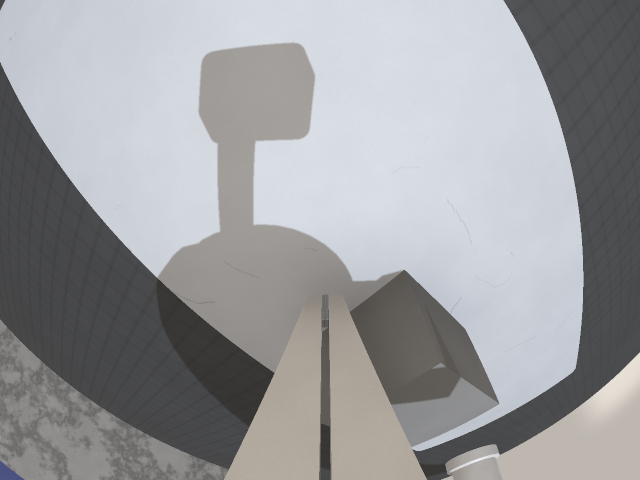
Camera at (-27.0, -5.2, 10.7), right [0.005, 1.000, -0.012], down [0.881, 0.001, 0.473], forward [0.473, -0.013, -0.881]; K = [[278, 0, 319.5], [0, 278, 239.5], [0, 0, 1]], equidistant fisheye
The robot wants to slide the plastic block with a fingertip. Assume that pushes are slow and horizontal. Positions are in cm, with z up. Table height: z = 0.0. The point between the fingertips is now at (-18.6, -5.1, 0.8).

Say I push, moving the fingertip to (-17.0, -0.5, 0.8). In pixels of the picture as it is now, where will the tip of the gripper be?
(413, 320)

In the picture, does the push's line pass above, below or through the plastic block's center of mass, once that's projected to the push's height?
Above it

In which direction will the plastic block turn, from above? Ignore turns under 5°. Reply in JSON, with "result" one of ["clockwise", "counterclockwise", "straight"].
{"result": "clockwise"}
